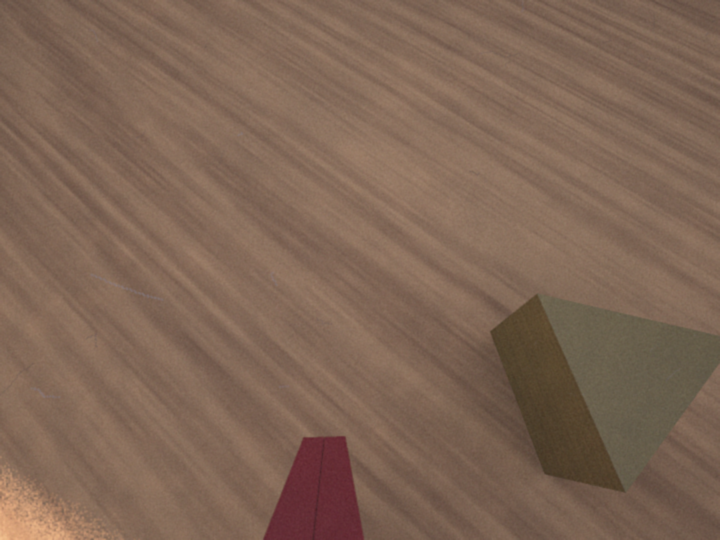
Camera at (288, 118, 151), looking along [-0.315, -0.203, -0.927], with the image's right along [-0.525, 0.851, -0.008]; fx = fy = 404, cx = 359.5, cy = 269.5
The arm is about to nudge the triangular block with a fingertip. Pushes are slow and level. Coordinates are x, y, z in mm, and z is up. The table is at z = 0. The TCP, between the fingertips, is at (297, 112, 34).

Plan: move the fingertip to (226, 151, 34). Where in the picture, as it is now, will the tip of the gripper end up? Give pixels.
(566, 304)

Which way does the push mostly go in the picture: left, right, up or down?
right

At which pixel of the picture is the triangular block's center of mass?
(586, 379)

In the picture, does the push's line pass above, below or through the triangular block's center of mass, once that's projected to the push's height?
Above it

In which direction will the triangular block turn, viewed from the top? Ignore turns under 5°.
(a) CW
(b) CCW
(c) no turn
a

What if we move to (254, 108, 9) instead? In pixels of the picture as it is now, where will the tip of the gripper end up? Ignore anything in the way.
(389, 328)

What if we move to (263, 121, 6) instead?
(408, 372)

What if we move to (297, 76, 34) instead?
(220, 379)

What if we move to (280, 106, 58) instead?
(336, 368)

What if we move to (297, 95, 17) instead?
(283, 417)
